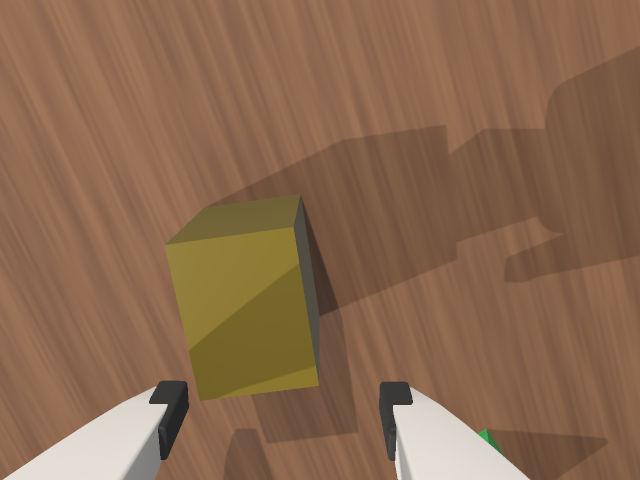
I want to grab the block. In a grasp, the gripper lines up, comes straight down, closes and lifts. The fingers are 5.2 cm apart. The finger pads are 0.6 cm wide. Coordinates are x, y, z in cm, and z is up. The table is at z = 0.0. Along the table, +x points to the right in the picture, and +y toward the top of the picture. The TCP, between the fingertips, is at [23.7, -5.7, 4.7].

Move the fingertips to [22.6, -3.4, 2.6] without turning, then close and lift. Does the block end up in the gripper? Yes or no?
Yes

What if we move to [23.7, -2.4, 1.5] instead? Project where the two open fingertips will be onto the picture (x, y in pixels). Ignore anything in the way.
[205, 247] and [371, 248]

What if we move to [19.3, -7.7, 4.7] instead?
[38, 455] and [222, 456]

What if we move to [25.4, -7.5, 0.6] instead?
[268, 378] and [415, 378]

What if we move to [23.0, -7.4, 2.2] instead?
[189, 400] and [349, 401]
